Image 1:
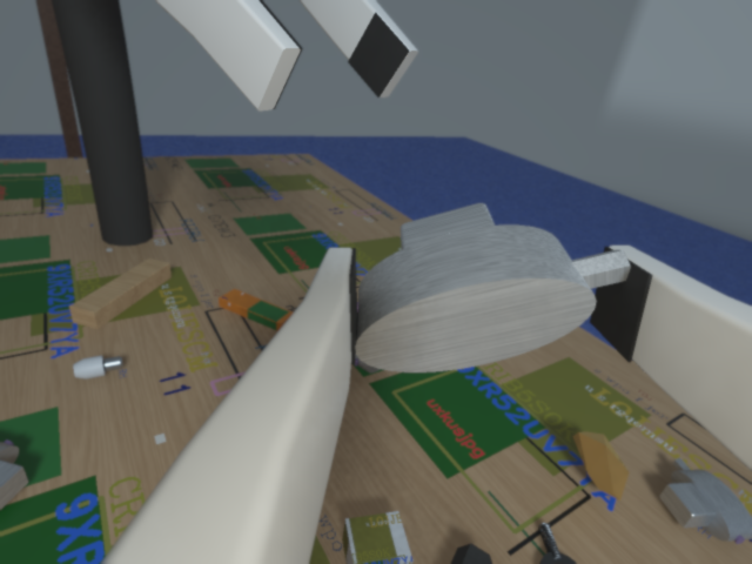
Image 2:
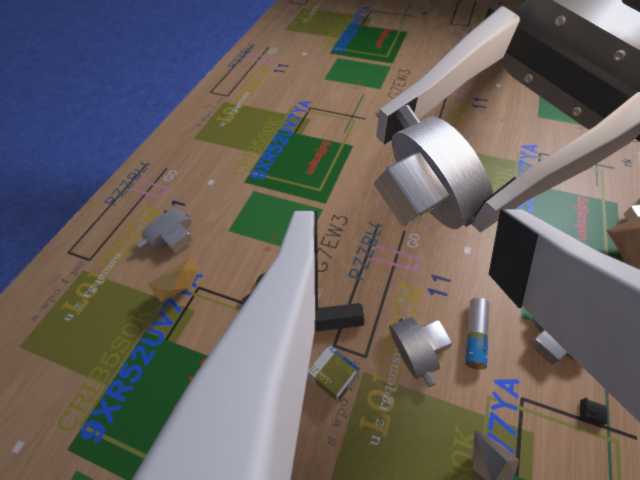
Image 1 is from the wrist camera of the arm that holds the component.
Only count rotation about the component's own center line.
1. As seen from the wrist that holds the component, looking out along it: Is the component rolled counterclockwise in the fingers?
Yes
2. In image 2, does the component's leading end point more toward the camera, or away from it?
Toward
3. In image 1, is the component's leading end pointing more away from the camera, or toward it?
Away
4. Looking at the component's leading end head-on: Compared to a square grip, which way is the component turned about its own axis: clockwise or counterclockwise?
Clockwise
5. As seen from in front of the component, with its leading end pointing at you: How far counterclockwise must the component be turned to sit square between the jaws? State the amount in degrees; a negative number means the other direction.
17
